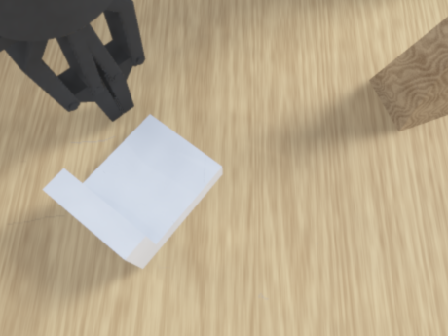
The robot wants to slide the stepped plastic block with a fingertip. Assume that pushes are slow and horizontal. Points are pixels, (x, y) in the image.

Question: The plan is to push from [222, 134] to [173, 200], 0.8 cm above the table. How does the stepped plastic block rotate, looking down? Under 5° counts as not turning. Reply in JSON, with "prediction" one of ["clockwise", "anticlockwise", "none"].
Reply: {"prediction": "clockwise"}
